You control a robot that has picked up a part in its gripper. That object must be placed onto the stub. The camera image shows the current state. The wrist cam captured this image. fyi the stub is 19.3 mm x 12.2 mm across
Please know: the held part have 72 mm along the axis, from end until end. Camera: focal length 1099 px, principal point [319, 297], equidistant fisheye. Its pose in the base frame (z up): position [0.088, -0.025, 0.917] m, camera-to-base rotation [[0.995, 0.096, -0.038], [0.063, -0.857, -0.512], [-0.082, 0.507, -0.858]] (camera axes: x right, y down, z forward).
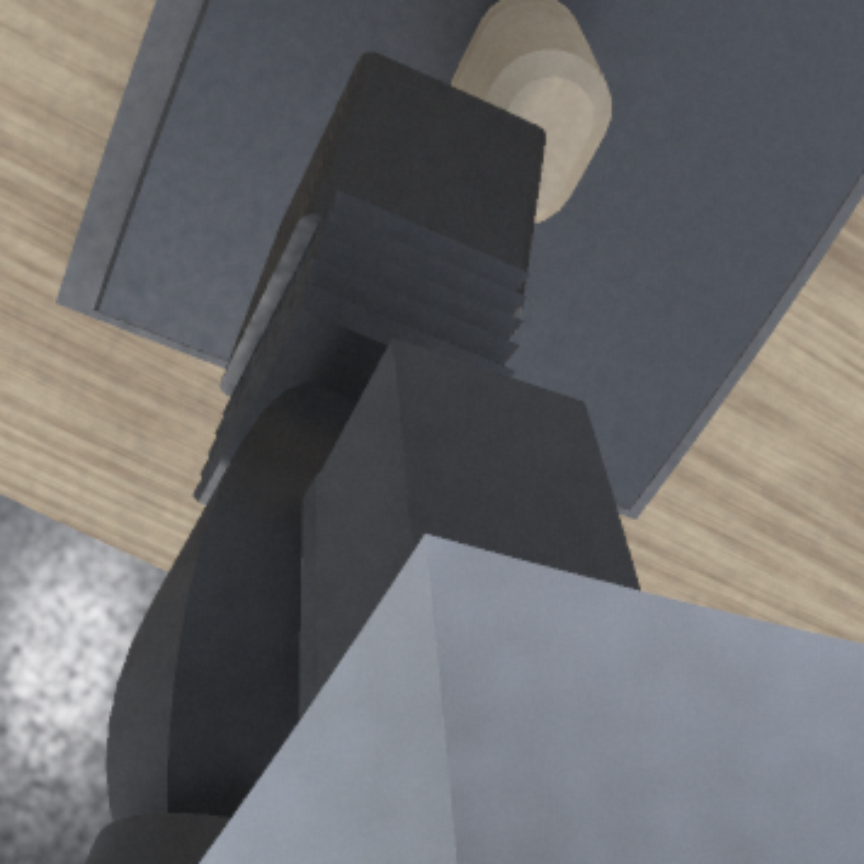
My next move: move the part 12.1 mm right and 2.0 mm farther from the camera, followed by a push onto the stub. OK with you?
No. Swing the part's tail end 12° right and 15° closer to the camera, pivoting on its leading end. Then make that move, and push it straight on.

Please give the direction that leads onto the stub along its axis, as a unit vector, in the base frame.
[0.00, 0.00, -1.00]

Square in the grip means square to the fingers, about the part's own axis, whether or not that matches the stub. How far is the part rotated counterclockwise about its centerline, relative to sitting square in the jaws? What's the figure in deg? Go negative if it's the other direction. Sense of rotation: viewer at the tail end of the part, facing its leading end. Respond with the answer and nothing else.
0

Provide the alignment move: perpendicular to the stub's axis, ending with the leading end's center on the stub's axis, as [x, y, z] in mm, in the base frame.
[12.3, 0.7, 0.0]

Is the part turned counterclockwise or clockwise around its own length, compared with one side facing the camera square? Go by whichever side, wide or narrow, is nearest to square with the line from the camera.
Clockwise

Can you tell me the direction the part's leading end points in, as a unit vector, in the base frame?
[0.14, 0.30, -0.94]

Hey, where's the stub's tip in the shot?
[534, 149]

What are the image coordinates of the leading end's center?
[405, 182]

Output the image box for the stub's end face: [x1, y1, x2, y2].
[478, 78, 592, 216]

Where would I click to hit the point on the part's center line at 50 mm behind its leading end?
[250, 726]

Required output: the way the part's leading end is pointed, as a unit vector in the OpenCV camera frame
[0.23, -0.72, 0.65]

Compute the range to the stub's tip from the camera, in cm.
10.6 cm

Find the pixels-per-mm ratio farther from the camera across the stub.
9.6

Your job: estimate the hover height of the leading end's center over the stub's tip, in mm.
9.1 mm

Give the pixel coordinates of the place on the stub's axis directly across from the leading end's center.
[544, 189]

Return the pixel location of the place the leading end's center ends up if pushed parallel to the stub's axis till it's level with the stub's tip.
[406, 143]
